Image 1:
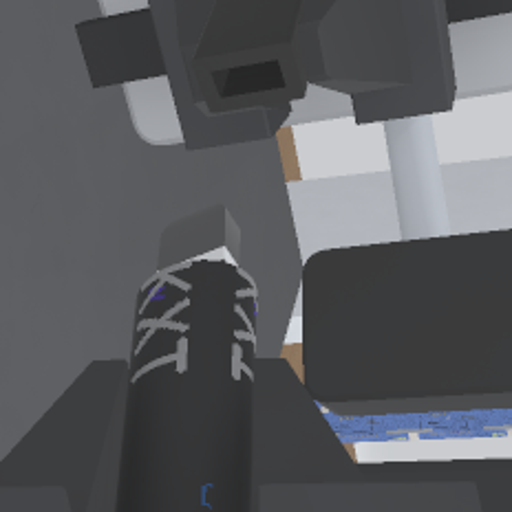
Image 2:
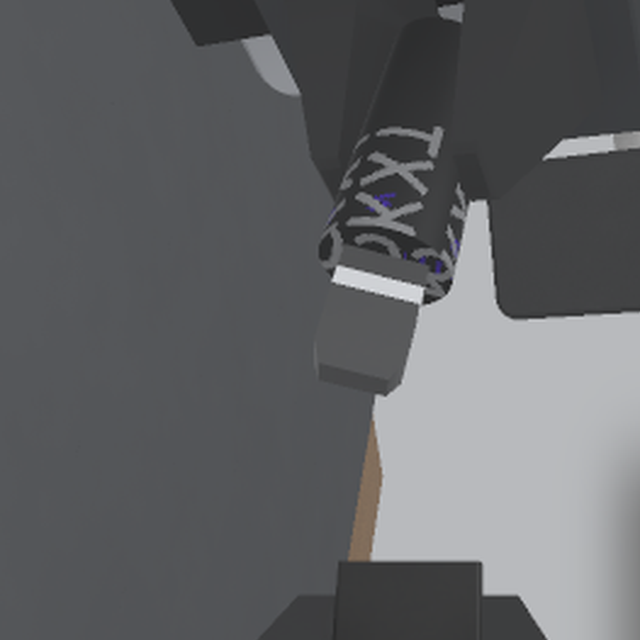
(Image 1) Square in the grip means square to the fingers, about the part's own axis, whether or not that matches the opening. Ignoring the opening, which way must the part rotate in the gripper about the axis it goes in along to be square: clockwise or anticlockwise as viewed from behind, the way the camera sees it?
clockwise
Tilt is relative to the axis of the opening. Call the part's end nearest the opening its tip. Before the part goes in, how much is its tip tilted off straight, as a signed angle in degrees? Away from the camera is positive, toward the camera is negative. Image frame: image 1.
+5°
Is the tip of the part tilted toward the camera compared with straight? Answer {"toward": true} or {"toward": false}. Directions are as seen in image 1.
{"toward": false}
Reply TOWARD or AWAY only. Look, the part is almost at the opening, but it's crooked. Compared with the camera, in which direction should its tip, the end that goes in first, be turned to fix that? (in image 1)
TOWARD
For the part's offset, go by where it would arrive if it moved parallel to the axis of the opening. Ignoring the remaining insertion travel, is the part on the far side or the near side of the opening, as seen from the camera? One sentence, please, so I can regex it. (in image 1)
It is on the far side.
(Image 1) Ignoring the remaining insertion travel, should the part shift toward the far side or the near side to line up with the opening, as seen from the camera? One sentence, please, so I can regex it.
It should shift toward the near side.
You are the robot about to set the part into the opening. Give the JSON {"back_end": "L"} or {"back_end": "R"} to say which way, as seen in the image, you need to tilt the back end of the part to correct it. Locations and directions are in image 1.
{"back_end": "L"}
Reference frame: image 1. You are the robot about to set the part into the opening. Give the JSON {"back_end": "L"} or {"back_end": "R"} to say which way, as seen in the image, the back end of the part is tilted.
{"back_end": "R"}
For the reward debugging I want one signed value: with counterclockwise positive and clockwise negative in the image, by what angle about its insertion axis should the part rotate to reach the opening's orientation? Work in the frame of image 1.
-10°
